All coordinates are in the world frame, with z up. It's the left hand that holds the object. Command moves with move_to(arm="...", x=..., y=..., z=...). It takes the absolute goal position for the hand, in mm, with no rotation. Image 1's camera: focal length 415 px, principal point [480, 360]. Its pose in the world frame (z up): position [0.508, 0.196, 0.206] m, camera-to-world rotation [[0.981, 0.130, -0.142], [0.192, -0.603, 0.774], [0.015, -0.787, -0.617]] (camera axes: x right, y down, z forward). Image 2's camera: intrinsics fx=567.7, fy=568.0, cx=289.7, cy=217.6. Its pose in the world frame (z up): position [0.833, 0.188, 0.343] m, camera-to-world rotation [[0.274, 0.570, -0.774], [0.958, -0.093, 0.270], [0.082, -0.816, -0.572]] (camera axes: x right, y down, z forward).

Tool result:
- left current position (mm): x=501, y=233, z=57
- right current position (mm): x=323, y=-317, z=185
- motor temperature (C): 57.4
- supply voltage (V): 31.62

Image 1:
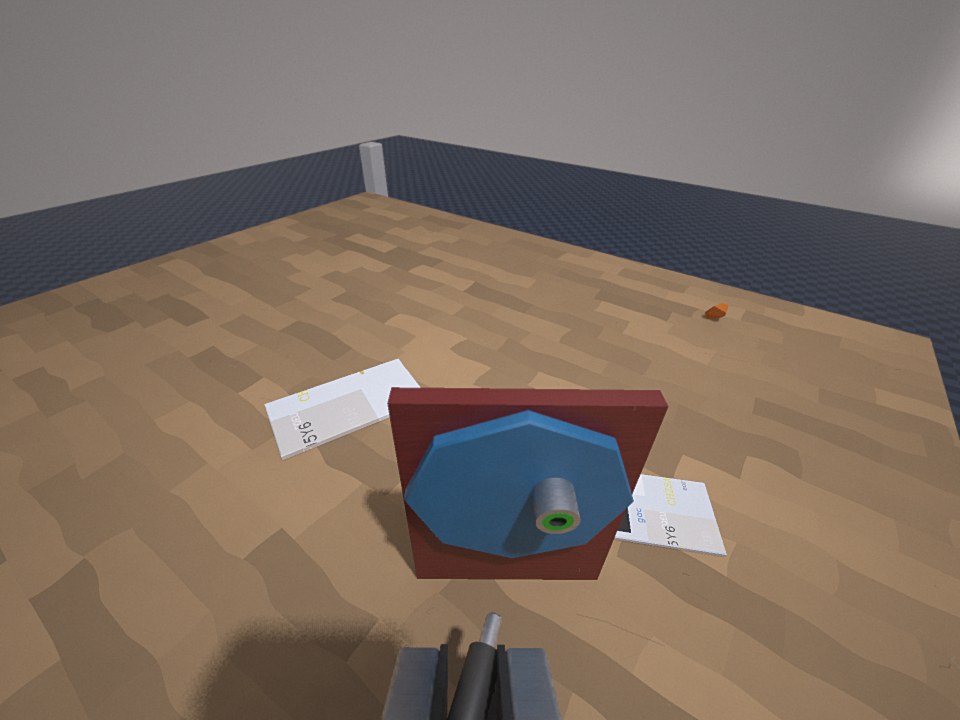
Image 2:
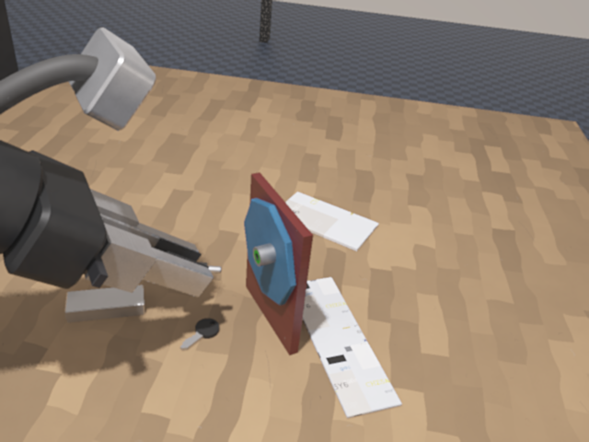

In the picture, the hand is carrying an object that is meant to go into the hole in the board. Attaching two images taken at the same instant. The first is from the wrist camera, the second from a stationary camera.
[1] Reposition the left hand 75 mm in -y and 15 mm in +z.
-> move_to(arm="left", x=501, y=158, z=72)
